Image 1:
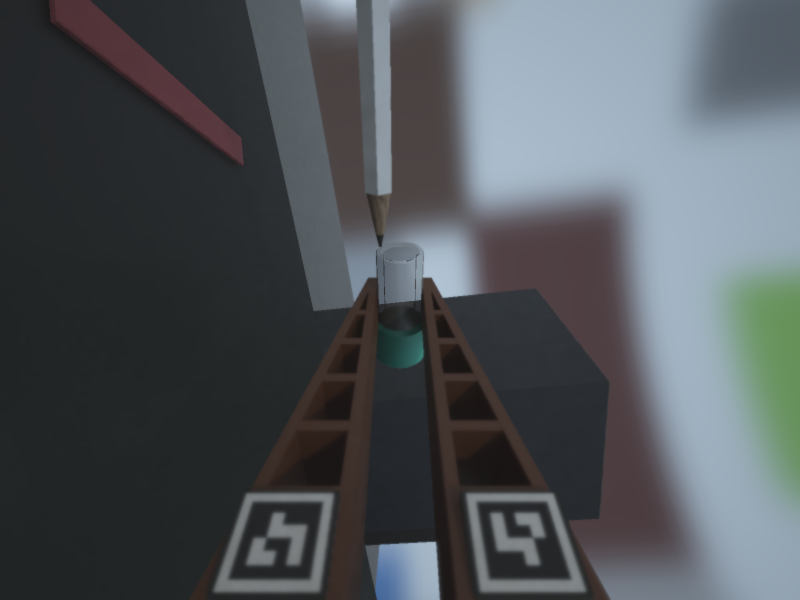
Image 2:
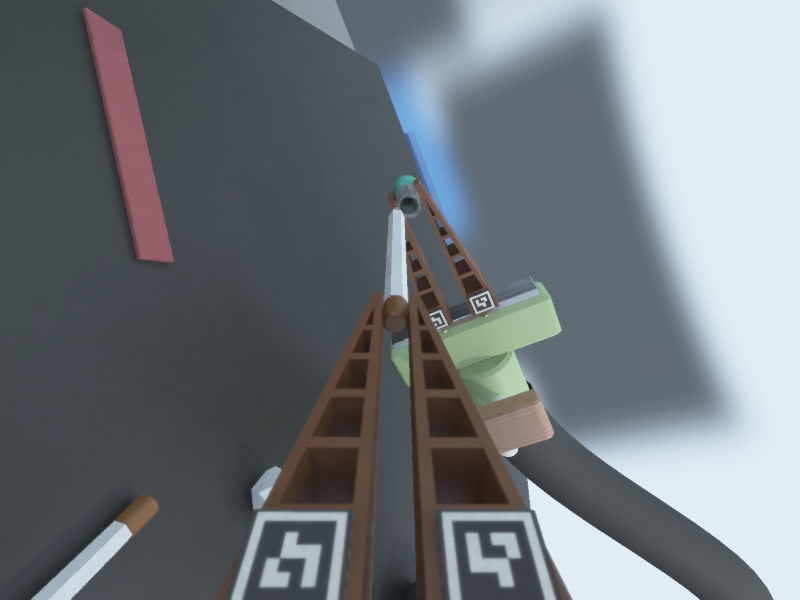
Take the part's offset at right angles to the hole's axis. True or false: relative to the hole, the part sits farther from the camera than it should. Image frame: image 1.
True

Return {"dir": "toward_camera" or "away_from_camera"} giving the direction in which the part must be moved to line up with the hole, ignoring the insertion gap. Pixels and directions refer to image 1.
{"dir": "toward_camera"}

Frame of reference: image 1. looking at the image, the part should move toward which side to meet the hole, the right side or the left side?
the right side
